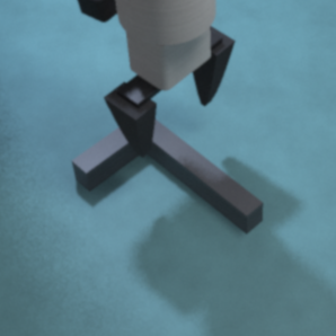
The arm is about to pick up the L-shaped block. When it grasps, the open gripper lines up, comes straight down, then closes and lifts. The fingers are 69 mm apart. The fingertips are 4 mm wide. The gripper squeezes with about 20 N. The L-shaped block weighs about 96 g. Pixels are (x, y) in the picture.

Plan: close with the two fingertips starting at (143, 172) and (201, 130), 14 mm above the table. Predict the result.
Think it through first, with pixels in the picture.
Way in: clear.
The fingers overlap it by 13 mm from their tips.
Width at the pads: 18 mm
Once gripped, the pads press on it head-on.
Weight: about 96 g
Center of mass: (168, 165), 15 mm horizontally from the middle of where it's gripped
The pads can hold that.
Answer: It's held firmly, and lifts cleanly.
